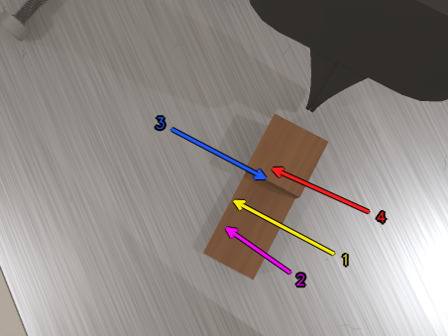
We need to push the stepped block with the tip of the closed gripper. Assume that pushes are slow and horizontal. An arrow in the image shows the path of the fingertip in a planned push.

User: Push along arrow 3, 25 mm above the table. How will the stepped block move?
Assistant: It slides along with almost no turn.
